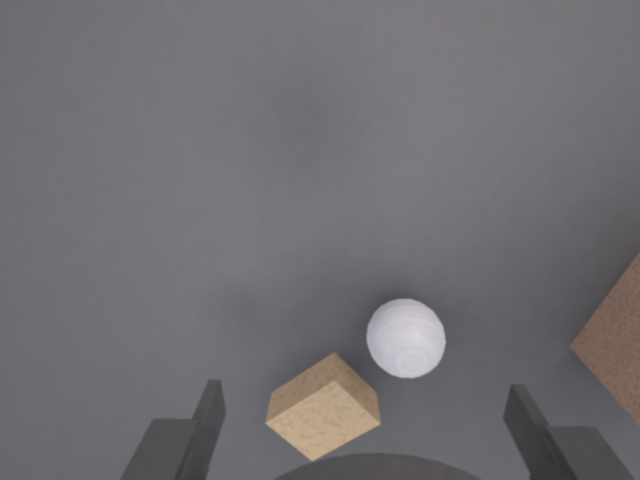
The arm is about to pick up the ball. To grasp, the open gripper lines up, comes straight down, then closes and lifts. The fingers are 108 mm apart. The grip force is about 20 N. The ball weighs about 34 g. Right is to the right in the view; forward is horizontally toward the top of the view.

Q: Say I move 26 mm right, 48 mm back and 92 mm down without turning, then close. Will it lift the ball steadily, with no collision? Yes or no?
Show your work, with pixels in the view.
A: Open fingertips: (308, 341) and (471, 342)
Their height above the table: 15 mm
Way in: clear.
The fingers overlap it by 33 mm from their tips.
Width at the pads: 46 mm
Once gripped, the pads press on it about 10° from head-on.
Weight: about 34 g
Center of mass: (405, 337), 12 mm horizontally from the middle of where it's gripped
The pads can hold that.
Answer: Yes

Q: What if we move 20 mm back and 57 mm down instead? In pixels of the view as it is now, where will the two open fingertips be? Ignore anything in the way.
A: (256, 342) and (453, 344)

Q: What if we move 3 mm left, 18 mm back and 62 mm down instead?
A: (253, 333) and (446, 334)

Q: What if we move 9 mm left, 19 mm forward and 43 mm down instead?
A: (226, 294) and (455, 295)

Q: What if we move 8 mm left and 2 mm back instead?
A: (204, 399) and (482, 403)

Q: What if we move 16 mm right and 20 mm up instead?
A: (253, 444) and (581, 452)

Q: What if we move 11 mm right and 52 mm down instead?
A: (273, 318) and (484, 319)

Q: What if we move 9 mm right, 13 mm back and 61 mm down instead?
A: (272, 326) and (469, 328)
